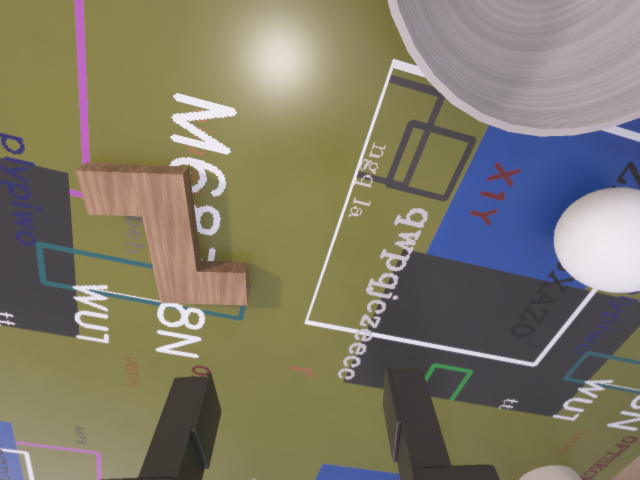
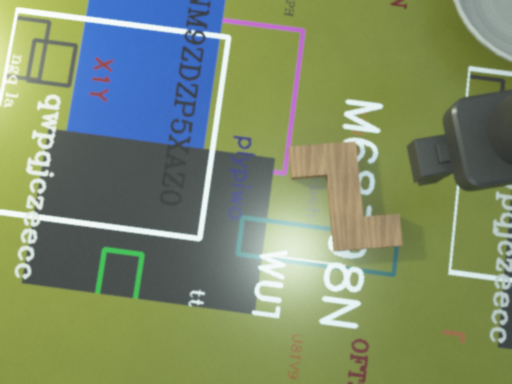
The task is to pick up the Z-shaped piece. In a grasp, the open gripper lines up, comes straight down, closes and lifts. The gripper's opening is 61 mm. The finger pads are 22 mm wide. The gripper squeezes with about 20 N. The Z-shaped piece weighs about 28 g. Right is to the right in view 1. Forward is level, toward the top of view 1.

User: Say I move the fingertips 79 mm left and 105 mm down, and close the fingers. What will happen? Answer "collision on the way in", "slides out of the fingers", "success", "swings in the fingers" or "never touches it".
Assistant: success

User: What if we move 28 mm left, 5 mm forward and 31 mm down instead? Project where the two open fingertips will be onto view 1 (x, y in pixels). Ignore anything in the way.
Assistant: (163, 322) and (306, 317)

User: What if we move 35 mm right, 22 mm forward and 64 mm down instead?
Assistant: (312, 246) and (439, 241)

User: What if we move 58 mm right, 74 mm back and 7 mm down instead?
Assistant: (361, 477) and (488, 472)

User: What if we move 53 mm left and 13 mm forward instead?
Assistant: (57, 371) and (233, 364)

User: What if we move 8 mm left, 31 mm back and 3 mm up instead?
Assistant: (206, 448) and (358, 442)

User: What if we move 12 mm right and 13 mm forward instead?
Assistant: (246, 367) and (421, 360)

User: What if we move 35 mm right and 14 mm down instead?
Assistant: (313, 361) and (467, 355)
